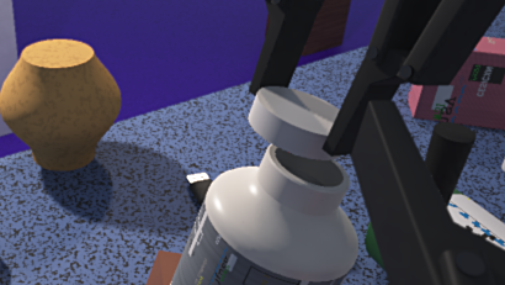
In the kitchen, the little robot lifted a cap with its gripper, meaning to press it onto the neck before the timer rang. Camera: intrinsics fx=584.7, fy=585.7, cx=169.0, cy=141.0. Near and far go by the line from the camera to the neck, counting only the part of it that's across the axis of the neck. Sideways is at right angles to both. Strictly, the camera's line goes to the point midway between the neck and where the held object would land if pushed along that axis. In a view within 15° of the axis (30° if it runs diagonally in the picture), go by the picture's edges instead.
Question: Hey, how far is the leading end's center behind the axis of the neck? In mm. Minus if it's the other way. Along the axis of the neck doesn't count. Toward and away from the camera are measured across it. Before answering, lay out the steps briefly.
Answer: Leading end at (295, 133), neck at (309, 164)
Gap along the axis ≈ 7.0 mm
Pushed straight on, it lands at (289, 146)
Its miss has a component of 7.9 px away from the viewer
Scale that way ≈ 1.0 px/mm
Offset = 7.9 / 1.0 = 7.9 mm
Answer: 7.9

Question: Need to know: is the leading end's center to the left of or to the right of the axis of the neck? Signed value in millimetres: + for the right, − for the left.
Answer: -10.7

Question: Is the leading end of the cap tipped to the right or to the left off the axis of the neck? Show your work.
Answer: Leading end at (295, 133)
10 mm back along its center line: (304, 113)
If it were straight, that would be at (304, 113)
The difference has a component of 0.7 px to the left
At about 2.41 px/mm, that's 0.7 / 2.41 = 0.3 mm
Its rear end leans asin(0.3 / 10) = 2° that way, so its leading end points to the right
Answer: right

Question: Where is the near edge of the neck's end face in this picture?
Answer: (301, 182)

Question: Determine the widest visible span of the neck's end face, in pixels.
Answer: 87

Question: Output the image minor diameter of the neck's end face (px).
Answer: 37

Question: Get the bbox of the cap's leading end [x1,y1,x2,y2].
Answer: [248, 108, 343, 160]

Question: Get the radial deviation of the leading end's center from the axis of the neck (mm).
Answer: 13.3
